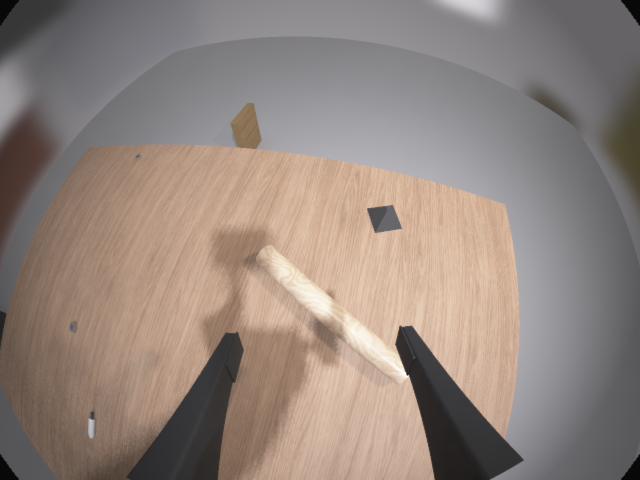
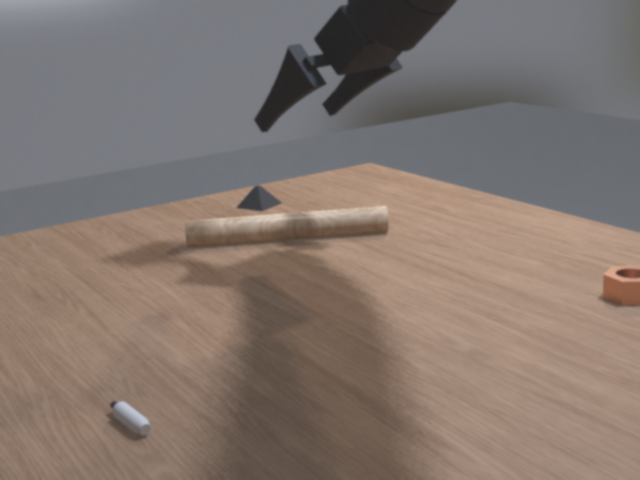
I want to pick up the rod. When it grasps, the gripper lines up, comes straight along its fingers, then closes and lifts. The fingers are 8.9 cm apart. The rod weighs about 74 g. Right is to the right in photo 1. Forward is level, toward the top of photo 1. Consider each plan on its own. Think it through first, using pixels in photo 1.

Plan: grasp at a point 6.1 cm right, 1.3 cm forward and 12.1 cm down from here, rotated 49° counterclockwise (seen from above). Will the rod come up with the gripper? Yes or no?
Open fingertips: (351, 367) and (398, 302)
Their height above the table: 1.2 cm
Way in: clear.
The fingers overlap it by 3.3 cm from their tips.
Width at the pads: 2.7 cm
Once gripped, the pads press on it head-on.
Weight: about 74 g
Center of mass: (331, 314)
The pads can hold that.
Answer: Yes

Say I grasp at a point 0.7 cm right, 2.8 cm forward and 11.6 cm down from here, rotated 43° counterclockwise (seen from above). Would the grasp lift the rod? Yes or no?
Open fingertips: (296, 351) and (355, 291)
Their height above the table: 1.7 cm
Way in: clear.
The fingers overlap it by 2.5 cm from their tips.
Width at the pads: 2.7 cm
Once gripped, the pads press on it head-on.
Weight: about 74 g
Center of mass: (331, 314)
The pads can hold that.
Answer: Yes

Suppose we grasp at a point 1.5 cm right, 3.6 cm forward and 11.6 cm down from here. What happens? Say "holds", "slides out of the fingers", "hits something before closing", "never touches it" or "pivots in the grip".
Open fingertips: (291, 315) and (374, 311)
Their height above the table: 1.6 cm
Way in: clear.
The fingers overlap it by 2.6 cm from their tips.
They meet a corner or a slope.
That's too steep for friction to hold.
Answer: slides out of the fingers

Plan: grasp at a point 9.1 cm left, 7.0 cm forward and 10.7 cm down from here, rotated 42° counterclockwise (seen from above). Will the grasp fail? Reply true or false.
Open fingertips: (207, 304) and (266, 254)
Their height above the table: 2.5 cm
Way in: a finger hits the rod at (274, 261).
Answer: true

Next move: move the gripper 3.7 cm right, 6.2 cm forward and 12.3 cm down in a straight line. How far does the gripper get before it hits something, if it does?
Path of the gripper's tip: (319, 341) to (352, 292)
Height above the table: 13.2 cm to 1.0 cm
After 12.1 cm, a finger hits the rod at (306, 303).
Answer: About 12.1 cm

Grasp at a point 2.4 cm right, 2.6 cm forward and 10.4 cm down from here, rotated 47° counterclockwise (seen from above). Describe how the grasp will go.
Open fingertips: (314, 355) and (369, 289)
Their height above the table: 2.8 cm
Way in: clear.
The fingers overlap it by 0.8 cm from their tips.
They meet a corner or a slope.
That's too steep for friction to hold.
Answer: It slips out of the fingers as they lift.

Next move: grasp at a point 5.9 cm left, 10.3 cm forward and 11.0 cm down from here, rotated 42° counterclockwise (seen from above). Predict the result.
Open fingertips: (237, 278) and (296, 229)
Their height above the table: 2.3 cm
Way in: clear.
The fingers overlap it by 1.6 cm from their tips.
Width at the pads: 2.6 cm
Once gripped, the pads press on it about 15° from head-on.
Weight: about 74 g
Center of mass: (331, 314)
The pads can hold that.
Answer: It's held firmly, and lifts cleanly.

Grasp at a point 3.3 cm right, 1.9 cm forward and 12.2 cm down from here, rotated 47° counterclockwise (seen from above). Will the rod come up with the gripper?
Open fingertips: (323, 362) and (374, 299)
Their height above the table: 1.1 cm
Way in: clear.
The fingers overlap it by 3.5 cm from their tips.
Width at the pads: 2.7 cm
Once gripped, the pads press on it head-on.
Weight: about 74 g
Center of mass: (331, 314)
The pads can hold that.
Answer: Yes
